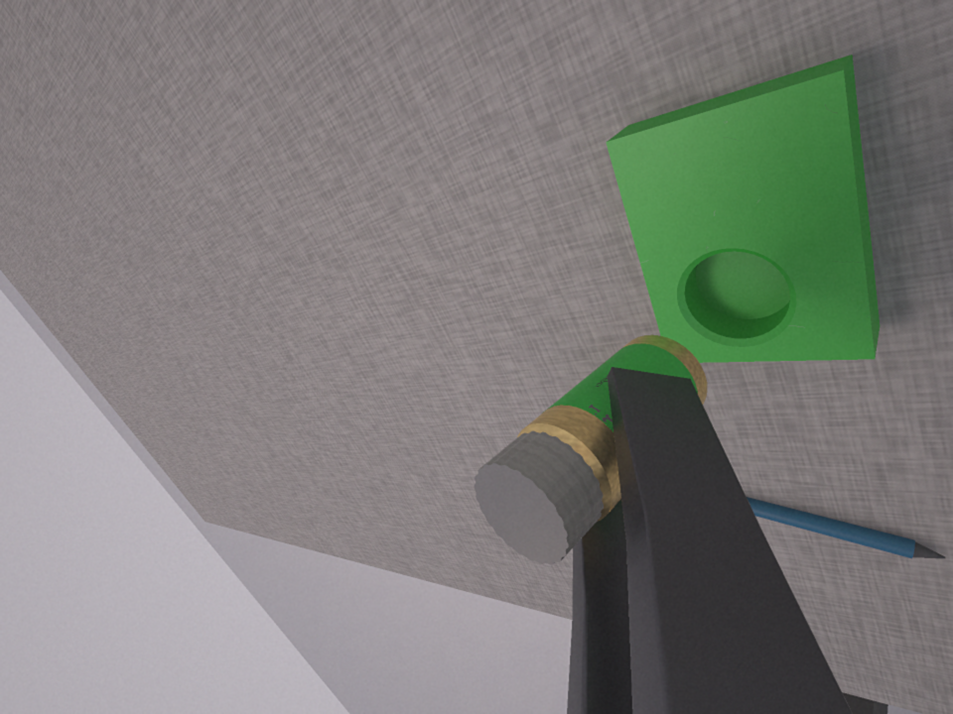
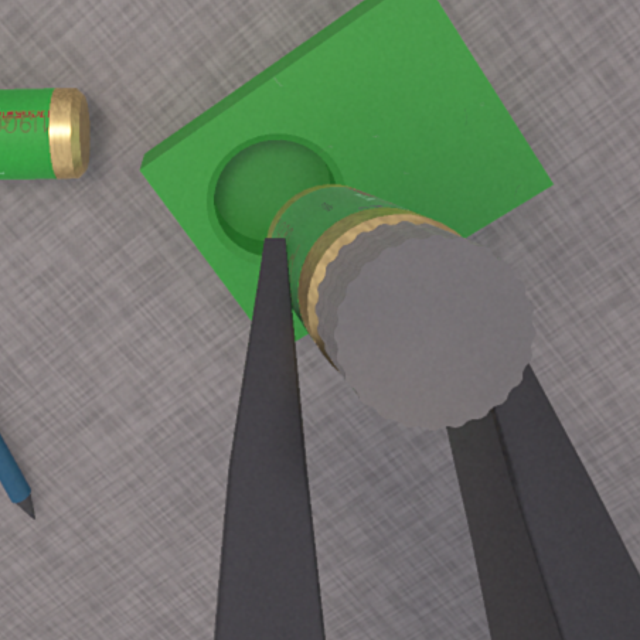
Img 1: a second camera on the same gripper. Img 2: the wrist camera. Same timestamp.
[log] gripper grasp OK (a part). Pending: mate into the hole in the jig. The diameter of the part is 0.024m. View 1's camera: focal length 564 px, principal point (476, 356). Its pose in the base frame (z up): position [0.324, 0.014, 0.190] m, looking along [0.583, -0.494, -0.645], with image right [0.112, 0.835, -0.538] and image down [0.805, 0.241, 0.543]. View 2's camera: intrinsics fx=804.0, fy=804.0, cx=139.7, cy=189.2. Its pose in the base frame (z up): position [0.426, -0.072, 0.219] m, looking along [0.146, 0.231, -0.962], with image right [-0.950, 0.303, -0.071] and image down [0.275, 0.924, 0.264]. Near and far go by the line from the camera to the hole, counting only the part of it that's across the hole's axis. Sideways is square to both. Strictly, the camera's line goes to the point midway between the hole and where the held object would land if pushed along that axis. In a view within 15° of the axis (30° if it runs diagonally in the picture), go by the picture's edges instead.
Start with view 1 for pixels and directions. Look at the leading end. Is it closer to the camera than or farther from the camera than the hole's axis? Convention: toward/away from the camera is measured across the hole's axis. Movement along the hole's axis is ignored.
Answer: closer

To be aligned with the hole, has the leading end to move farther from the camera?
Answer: yes

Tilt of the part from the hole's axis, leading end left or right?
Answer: right

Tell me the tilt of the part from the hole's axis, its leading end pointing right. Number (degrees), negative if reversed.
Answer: +10

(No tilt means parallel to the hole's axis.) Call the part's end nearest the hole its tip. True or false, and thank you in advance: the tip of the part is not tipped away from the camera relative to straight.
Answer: False

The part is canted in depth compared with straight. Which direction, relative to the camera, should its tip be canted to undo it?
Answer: Toward the camera
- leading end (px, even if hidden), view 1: (664, 374)
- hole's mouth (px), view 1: (733, 299)
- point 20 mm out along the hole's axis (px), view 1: (716, 331)
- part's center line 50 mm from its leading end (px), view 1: (549, 484)
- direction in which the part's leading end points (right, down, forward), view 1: [0.67, -0.43, 0.61]
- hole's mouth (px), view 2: (276, 201)
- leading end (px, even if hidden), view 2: (328, 246)
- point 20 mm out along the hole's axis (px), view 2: (284, 225)
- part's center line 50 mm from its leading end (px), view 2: (407, 311)
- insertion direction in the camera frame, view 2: [0.07, -0.26, 0.96]
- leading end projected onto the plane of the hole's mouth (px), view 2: (295, 175)
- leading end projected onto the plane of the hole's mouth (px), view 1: (718, 279)

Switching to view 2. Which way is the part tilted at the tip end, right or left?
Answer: Left

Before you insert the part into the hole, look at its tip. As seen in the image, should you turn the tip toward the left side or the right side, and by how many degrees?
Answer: The right side, 6 degrees
